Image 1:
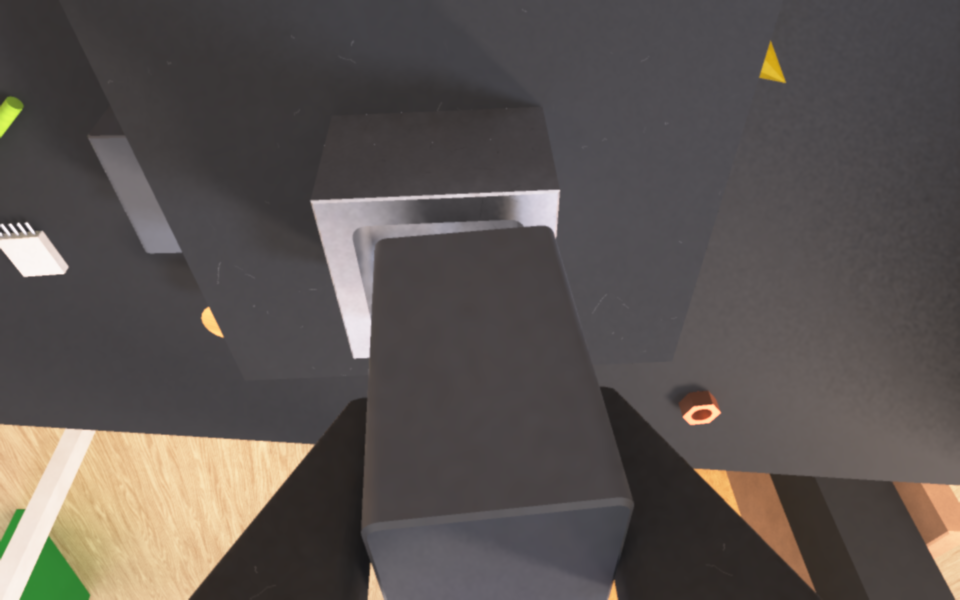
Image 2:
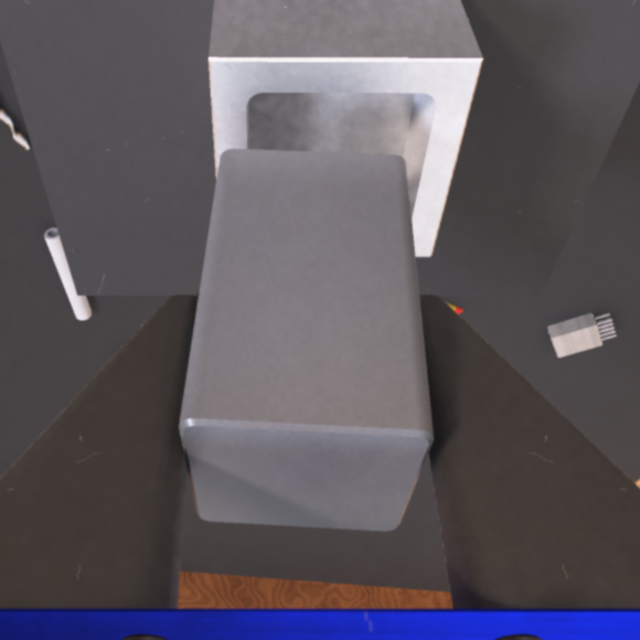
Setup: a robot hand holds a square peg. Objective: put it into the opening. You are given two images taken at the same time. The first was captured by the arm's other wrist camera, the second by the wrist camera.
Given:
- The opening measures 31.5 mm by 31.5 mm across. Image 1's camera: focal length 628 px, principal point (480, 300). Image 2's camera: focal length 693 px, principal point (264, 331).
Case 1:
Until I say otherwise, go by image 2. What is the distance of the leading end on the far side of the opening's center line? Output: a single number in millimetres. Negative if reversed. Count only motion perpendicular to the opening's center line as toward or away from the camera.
+3.8
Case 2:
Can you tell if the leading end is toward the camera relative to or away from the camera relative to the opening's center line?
Away
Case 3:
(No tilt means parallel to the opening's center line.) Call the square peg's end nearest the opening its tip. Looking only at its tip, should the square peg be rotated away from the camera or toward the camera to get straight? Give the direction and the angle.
Away from the camera, 2°
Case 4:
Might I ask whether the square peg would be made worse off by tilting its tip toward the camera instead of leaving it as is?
Yes
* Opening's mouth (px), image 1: (443, 285)
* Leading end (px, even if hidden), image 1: (468, 296)
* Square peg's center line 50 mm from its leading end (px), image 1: (499, 565)
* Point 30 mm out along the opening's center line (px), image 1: (442, 414)
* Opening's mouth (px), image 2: (334, 171)
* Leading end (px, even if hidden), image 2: (308, 218)
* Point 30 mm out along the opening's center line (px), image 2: (347, 293)
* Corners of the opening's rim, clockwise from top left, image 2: (246, 92), (439, 93), (408, 236), (248, 236)
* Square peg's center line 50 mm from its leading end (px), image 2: (301, 476)
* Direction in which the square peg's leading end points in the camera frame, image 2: [0.06, -0.79, 0.60]
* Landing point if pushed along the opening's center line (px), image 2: (307, 191)
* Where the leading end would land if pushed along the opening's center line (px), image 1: (467, 267)
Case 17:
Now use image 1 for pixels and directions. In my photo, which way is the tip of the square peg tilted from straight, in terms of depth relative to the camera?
Away from the camera
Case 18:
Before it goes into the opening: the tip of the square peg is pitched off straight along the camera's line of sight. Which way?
Away from the lens
